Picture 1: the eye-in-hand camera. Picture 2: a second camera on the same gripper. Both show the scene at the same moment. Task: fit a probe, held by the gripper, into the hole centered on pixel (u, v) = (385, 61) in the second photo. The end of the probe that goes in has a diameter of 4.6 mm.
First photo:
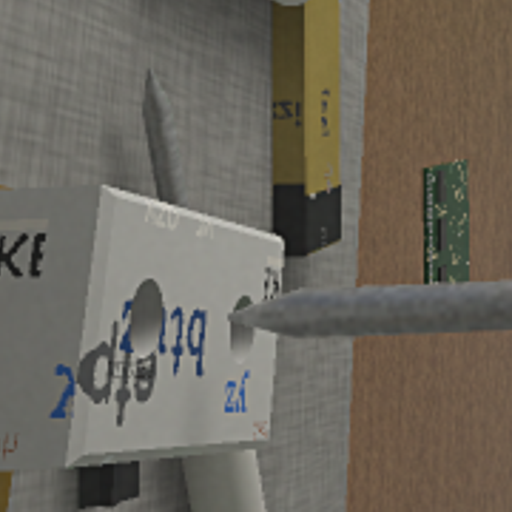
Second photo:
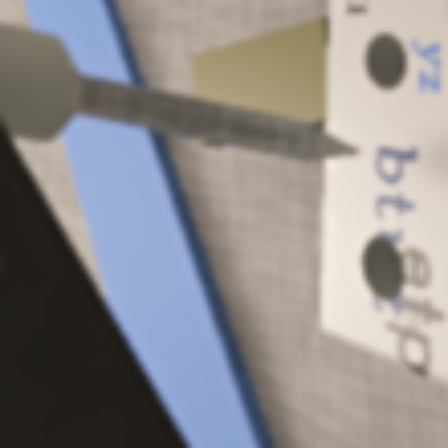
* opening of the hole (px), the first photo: [242, 328]
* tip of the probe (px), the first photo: [228, 316]
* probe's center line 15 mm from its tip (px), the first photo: [379, 310]
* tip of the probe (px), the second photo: [359, 152]
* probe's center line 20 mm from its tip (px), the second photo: [201, 119]
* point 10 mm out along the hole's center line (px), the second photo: [309, 44]
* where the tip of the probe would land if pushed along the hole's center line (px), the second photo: [380, 156]
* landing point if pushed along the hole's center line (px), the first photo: [201, 317]
